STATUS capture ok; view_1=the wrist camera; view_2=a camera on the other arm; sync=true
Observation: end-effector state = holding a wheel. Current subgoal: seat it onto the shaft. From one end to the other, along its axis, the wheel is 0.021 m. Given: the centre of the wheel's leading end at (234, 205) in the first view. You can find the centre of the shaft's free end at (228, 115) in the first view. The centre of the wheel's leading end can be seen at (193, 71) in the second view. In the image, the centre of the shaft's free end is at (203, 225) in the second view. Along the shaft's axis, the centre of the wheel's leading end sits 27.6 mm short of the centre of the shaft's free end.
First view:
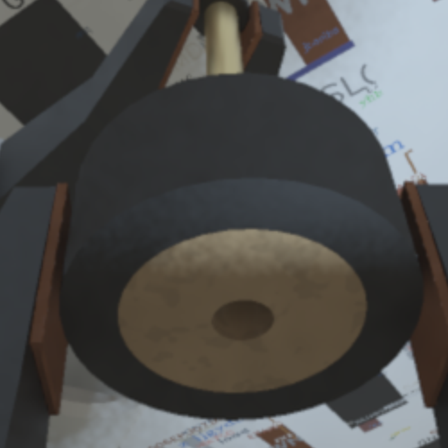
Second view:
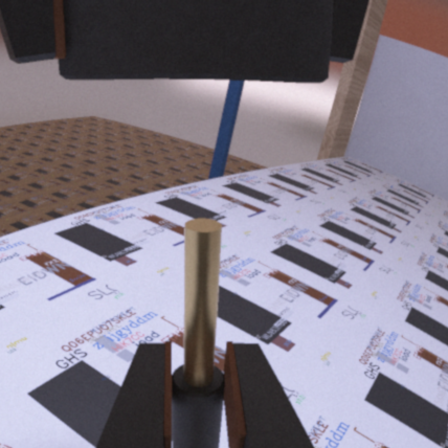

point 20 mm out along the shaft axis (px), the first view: (233, 192)
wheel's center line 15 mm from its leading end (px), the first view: (240, 284)
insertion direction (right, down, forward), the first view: [-0.01, -0.71, 0.71]
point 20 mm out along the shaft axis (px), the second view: (205, 116)
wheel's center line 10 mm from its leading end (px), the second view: (193, 15)
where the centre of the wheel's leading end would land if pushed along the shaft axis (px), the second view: (192, 217)
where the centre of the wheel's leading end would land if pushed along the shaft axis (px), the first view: (226, 95)
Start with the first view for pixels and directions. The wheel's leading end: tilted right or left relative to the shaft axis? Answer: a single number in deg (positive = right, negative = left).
0
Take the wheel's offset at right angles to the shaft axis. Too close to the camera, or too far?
Too close.
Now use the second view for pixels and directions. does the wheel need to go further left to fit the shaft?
no
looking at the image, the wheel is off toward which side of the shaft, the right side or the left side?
the left side
